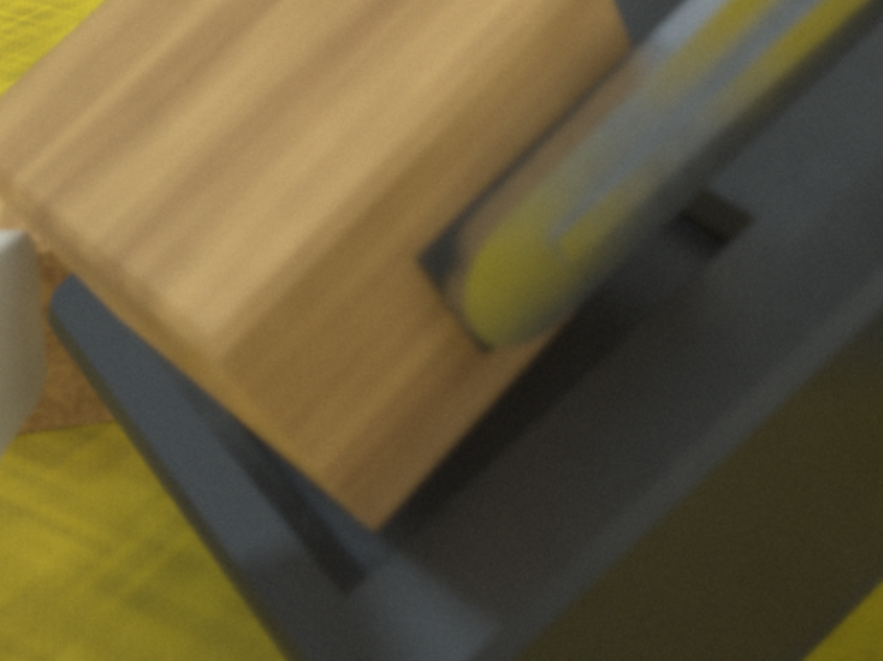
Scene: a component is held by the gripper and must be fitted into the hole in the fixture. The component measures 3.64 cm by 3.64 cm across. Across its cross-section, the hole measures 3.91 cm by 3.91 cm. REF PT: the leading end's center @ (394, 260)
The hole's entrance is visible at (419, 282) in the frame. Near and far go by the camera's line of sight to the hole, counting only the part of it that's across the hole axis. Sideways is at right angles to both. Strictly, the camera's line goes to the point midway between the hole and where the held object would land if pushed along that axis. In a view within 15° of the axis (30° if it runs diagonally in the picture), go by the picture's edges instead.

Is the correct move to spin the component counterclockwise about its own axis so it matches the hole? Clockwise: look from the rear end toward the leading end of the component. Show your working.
Across its leading end, its midline runs from (248, 411) to (529, 118)
Matched to the hole, that would run from (235, 398) to (545, 128)
So it's rolled about 7° counterclockwise
=> no
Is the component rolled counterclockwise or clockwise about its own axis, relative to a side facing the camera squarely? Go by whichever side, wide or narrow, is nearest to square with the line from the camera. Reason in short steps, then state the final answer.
Across its leading end, its midline runs from (248, 411) to (529, 118)
Square to the camera, that would run from (222, 379) to (562, 144)
So it's rolled about 16° counterclockwise
=> counterclockwise
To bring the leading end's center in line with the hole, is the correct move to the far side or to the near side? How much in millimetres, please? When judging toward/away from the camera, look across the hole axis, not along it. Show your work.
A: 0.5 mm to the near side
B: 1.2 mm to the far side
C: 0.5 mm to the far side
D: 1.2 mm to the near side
Leading end at (394, 260), hole at (419, 282)
Gap along the axis ≈ 4.5 mm
Pushed straight in, it lands at (418, 293)
Its miss has a component of 8.7 px to the near side
Scale that way ≈ 7.45 px/mm
Offset = 8.7 / 7.45 = 1.2 mm
=> B
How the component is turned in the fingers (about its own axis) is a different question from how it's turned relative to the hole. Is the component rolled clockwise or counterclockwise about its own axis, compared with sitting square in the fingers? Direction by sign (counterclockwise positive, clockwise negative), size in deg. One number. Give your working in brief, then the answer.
Across its leading end, its midline runs from (248, 411) to (529, 118)
Square in the fingers, that would run from (240, 403) to (539, 124)
So it's rolled about 4° counterclockwise
=> 4
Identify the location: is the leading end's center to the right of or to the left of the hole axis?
left
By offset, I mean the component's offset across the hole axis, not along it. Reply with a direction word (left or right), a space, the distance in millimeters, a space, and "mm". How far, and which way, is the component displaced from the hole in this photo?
left 0.6 mm
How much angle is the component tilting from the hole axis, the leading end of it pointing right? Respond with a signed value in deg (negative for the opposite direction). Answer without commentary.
-1
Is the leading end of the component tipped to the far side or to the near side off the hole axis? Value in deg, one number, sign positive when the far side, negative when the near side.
7
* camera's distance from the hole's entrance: 13.1 cm
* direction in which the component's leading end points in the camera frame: [0.32, 0.56, 0.76]
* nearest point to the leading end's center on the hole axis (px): (394, 249)
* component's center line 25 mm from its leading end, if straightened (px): (232, 43)
